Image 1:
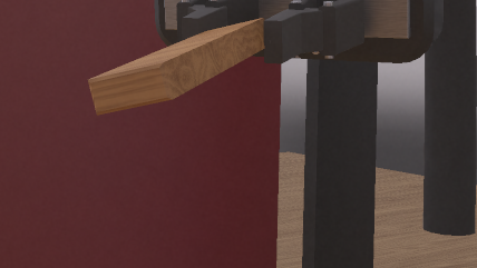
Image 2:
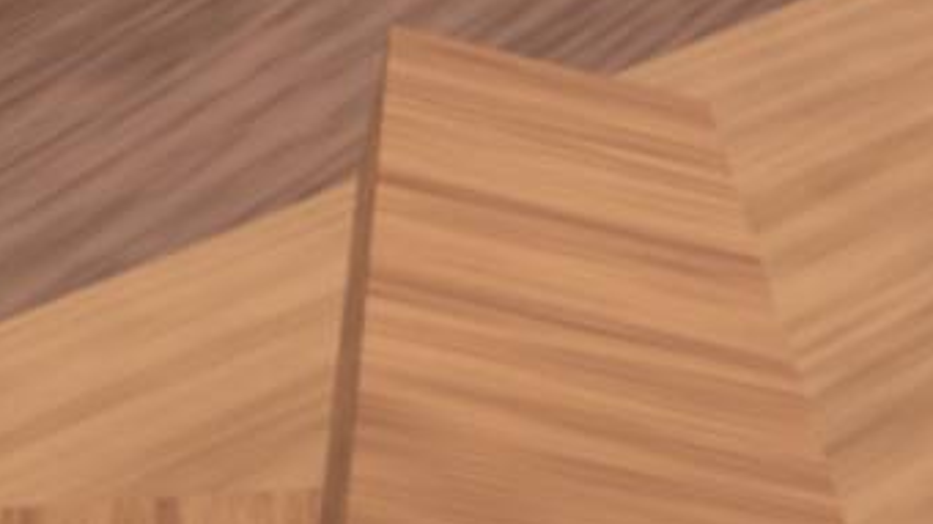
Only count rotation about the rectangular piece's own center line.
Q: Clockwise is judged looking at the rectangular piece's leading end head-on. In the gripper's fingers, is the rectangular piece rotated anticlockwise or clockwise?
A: Anticlockwise

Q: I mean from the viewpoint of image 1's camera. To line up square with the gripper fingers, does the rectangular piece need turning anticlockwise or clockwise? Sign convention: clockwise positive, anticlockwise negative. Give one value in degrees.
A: 14
